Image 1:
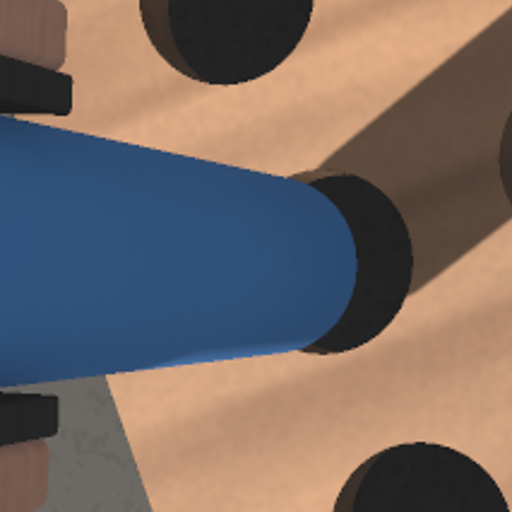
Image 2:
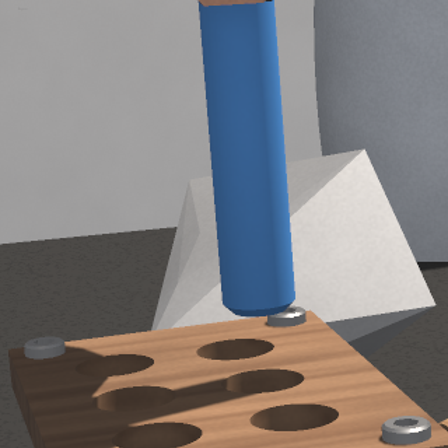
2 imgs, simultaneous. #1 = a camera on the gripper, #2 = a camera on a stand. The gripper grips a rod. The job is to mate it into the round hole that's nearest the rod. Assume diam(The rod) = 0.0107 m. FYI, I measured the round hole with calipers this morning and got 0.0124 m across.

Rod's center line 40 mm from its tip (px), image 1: [28, 254]
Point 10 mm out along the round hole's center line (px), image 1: [284, 259]
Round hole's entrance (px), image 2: [262, 380]
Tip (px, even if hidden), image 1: [276, 265]
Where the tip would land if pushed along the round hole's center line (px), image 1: [318, 267]
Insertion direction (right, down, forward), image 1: [0.23, -0.01, 0.97]
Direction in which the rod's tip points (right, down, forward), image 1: [0.23, -0.01, 0.97]
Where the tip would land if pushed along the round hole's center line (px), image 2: [265, 380]
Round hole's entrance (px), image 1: [322, 261]
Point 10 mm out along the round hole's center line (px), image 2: [257, 315]
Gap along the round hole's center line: 10.7 mm
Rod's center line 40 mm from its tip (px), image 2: [239, 38]
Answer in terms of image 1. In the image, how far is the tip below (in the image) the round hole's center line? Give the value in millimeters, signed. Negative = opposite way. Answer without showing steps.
0.4
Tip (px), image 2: [259, 310]
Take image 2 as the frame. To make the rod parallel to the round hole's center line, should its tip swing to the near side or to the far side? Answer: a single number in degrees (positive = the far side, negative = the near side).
0
